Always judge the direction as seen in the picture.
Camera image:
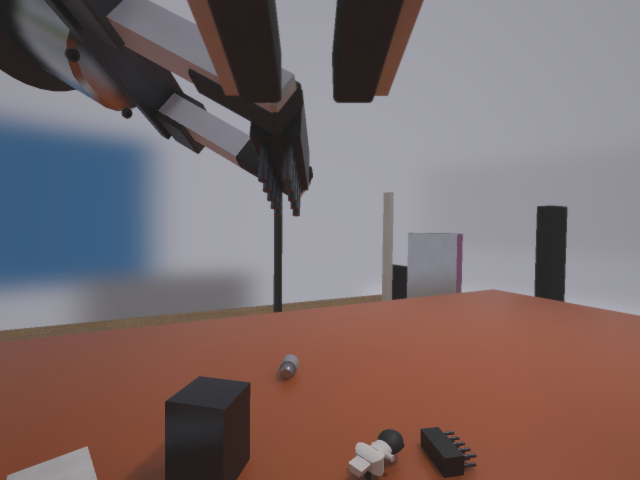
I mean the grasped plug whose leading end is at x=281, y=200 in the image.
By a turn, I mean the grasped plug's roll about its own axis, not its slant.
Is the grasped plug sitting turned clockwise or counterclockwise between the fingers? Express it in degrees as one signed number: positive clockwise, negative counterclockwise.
1
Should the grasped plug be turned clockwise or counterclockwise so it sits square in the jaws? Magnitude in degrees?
Counterclockwise, 1°
